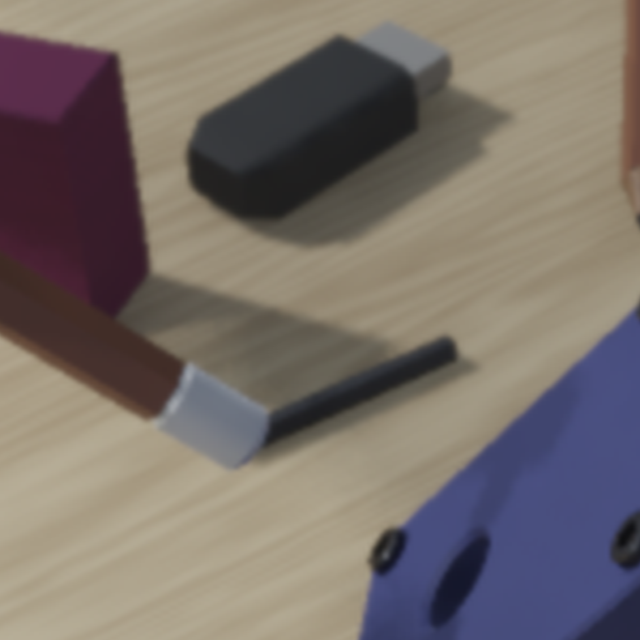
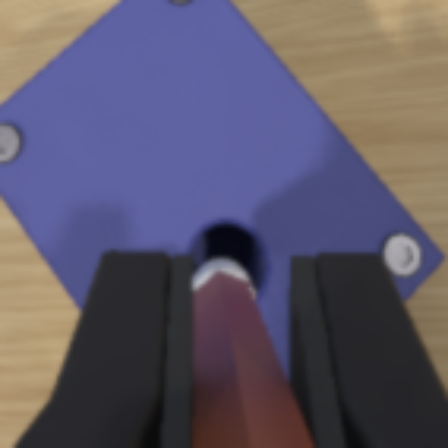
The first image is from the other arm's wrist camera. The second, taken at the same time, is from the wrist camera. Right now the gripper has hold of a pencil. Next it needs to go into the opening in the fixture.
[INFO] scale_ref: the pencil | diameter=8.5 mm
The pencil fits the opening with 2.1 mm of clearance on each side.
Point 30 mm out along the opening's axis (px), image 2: (232, 290)
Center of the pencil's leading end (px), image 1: (253, 443)
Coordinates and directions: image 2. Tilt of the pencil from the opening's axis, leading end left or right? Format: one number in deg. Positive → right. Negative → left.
0
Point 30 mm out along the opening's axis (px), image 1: (249, 456)
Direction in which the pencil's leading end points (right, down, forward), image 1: [0.79, 0.52, 0.33]
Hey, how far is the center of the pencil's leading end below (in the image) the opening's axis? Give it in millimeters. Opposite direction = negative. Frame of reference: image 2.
0.4
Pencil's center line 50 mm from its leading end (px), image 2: (234, 364)
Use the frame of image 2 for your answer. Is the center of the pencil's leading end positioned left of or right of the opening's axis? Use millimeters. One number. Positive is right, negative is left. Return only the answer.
-1.6
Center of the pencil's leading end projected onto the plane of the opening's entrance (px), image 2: (217, 269)
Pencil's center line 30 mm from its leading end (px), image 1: (34, 314)
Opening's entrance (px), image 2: (227, 266)
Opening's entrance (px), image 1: (454, 578)
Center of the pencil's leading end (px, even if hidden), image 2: (221, 293)
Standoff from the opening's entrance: 30.3 mm
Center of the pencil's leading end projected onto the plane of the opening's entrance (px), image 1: (459, 567)
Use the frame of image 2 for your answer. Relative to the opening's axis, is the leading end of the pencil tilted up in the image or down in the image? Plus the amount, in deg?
0 degrees
